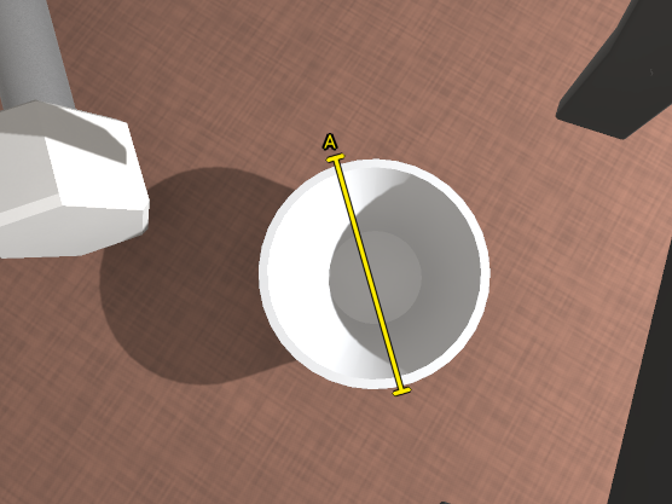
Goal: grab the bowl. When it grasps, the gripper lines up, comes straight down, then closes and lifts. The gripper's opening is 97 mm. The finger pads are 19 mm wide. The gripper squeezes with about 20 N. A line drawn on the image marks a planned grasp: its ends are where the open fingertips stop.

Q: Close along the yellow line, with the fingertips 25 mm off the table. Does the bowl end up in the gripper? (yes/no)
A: yes
